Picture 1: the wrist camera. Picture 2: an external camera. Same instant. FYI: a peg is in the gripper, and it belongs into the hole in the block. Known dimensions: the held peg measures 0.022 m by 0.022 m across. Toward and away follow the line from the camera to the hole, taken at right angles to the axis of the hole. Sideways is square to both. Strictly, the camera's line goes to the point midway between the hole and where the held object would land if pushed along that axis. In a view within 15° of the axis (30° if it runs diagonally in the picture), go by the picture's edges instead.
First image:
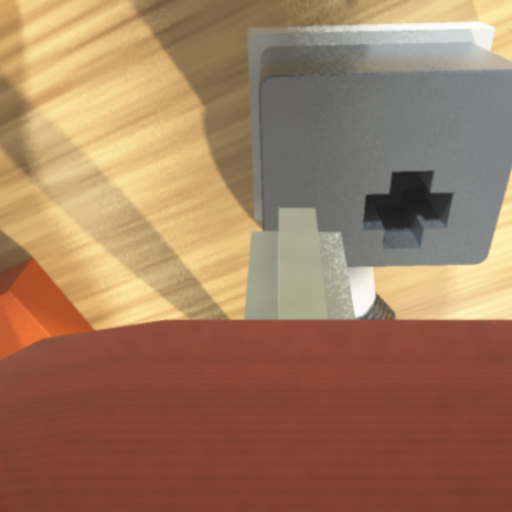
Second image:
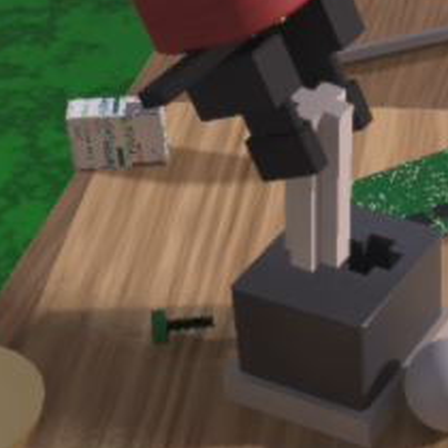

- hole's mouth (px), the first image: (406, 211)
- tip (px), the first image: (295, 246)
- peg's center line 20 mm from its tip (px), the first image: (297, 298)
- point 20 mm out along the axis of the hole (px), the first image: (425, 246)
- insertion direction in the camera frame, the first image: [0.00, -0.56, 0.83]
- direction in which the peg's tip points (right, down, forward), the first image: [0.02, -0.62, 0.78]
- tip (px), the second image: (316, 251)
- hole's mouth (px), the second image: (368, 254)
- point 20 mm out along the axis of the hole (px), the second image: (366, 211)
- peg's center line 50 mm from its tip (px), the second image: (317, 139)
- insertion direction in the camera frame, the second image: [0.03, 0.77, 0.64]
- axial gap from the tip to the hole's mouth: 23 mm
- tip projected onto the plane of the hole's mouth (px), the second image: (320, 300)
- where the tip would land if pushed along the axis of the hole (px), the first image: (291, 205)

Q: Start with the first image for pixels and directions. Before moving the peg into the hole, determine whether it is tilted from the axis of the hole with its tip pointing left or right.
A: right

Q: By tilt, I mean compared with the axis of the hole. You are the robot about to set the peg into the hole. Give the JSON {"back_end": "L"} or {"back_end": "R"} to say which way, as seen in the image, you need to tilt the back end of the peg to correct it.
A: {"back_end": "R"}

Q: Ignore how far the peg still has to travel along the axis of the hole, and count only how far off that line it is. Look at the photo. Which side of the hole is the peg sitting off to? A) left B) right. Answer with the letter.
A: A

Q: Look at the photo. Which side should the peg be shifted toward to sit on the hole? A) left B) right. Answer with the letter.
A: B

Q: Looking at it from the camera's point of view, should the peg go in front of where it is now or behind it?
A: behind

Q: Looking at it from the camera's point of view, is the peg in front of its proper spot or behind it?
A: front

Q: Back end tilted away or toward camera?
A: away
